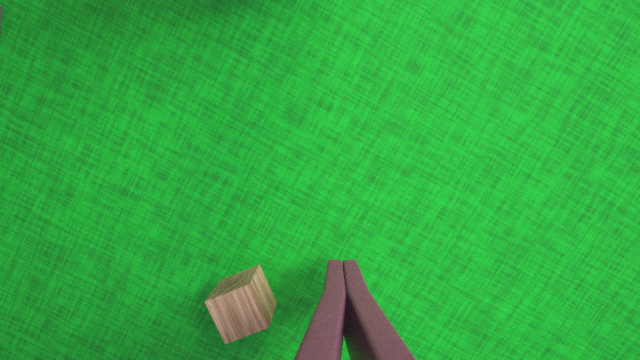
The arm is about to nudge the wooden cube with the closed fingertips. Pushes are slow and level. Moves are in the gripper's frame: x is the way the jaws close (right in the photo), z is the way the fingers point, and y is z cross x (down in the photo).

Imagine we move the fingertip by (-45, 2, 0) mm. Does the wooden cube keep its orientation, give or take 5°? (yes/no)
no

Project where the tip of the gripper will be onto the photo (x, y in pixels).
(235, 282)

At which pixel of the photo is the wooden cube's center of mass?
(243, 301)

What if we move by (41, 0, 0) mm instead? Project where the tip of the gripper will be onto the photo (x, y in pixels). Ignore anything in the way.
(438, 285)

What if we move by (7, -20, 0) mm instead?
(360, 238)

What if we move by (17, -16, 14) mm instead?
(379, 236)
